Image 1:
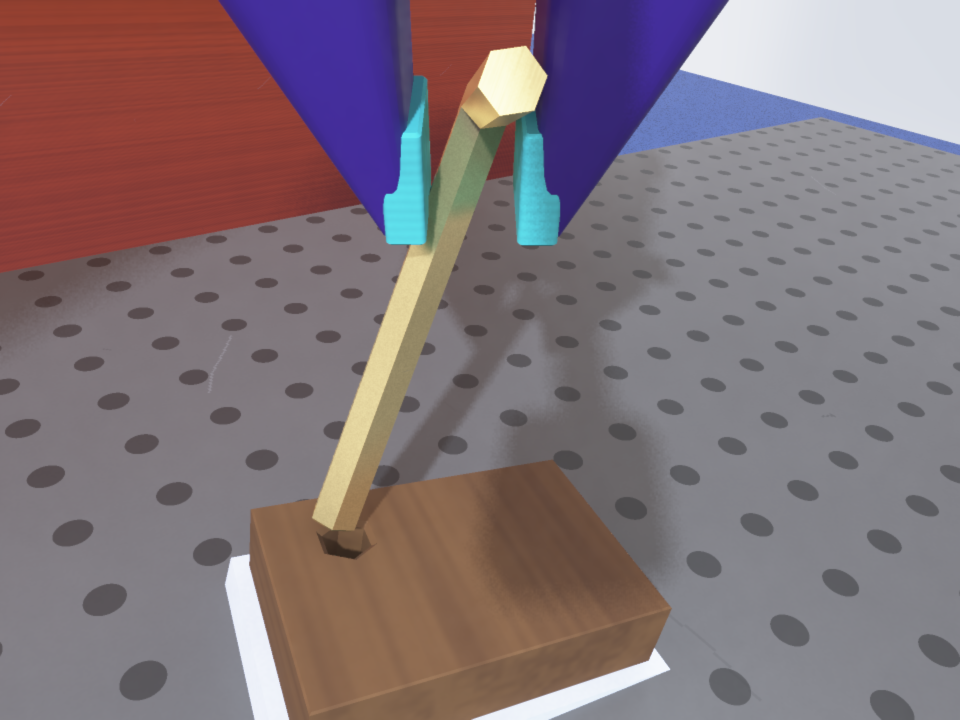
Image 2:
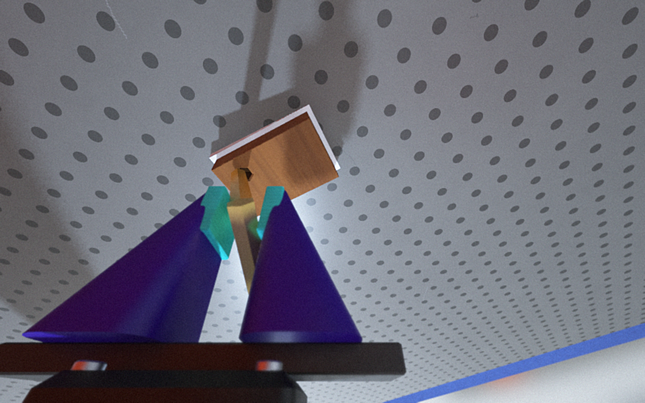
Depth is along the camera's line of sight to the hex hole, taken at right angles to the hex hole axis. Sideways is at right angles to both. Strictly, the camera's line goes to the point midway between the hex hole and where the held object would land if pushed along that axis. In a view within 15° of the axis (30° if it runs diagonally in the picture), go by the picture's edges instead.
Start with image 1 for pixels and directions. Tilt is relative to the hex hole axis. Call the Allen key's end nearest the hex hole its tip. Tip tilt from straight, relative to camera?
17° toward the camera.
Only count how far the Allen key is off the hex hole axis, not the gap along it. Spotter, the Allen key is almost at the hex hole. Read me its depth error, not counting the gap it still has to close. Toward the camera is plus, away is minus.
-1 mm
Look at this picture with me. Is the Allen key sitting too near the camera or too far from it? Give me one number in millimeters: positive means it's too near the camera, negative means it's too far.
-1 mm
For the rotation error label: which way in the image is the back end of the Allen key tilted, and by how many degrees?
Right, 13°
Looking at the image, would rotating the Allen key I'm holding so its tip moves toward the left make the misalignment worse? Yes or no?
Yes
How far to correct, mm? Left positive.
-3 mm
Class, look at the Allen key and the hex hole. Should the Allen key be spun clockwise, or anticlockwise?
anticlockwise
